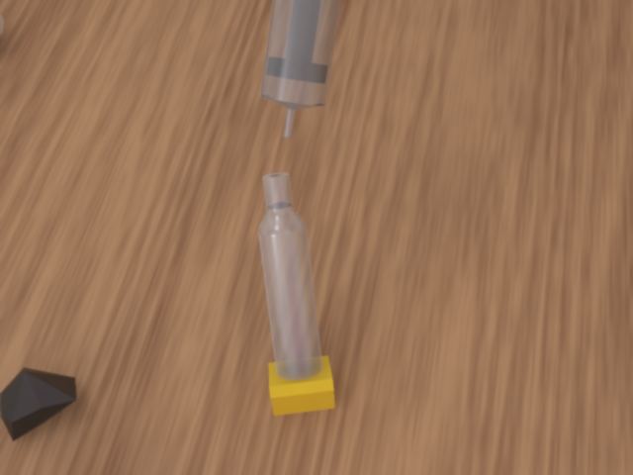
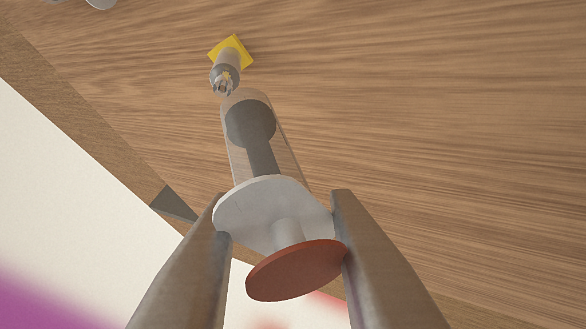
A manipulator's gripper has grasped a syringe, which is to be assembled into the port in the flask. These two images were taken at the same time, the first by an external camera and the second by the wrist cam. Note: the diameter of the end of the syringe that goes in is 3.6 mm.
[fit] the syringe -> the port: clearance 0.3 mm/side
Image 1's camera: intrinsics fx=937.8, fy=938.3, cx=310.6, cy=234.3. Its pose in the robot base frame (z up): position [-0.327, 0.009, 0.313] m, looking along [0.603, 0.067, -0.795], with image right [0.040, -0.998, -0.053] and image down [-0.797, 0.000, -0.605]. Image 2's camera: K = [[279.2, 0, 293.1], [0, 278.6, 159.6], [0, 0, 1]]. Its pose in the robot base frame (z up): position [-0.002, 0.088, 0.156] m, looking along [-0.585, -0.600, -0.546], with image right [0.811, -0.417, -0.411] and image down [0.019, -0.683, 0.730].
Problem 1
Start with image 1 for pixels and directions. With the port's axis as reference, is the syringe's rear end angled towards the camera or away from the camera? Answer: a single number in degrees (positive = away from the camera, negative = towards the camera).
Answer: +2
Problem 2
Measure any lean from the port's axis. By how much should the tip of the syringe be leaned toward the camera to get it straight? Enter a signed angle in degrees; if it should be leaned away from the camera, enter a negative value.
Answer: -2°
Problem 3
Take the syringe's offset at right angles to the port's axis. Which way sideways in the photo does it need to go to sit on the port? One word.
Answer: left
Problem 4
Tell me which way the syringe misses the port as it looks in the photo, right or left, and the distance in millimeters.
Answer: Right, 6 millimeters
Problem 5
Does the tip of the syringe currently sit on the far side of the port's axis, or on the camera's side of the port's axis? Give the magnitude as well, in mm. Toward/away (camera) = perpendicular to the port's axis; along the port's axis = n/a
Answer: far side, 8 mm
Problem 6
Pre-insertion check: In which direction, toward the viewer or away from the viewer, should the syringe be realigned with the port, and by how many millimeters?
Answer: Toward the viewer, 8 mm
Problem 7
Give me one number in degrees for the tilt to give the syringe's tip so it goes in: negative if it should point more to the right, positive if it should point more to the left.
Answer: -15°
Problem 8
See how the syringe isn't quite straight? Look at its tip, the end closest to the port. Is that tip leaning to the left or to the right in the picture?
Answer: Left
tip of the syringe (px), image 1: (287, 137)
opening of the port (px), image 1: (276, 175)
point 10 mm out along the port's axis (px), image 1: (272, 147)
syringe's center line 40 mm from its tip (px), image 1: (304, 22)
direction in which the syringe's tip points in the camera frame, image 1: [-0.15, 0.97, 0.20]
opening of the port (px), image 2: (222, 89)
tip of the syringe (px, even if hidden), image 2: (241, 96)
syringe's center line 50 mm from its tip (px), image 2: (264, 167)
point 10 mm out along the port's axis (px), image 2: (220, 95)
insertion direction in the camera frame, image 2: [-0.14, -0.52, 0.84]
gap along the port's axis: 12 mm
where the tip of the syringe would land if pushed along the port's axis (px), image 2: (241, 89)
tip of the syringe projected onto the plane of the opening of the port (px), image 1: (291, 169)
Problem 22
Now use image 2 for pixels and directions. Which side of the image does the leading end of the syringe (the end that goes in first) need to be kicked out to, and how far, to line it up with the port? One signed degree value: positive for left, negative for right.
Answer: -12°
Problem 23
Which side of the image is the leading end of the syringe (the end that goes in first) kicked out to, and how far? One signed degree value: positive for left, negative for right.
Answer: 12°
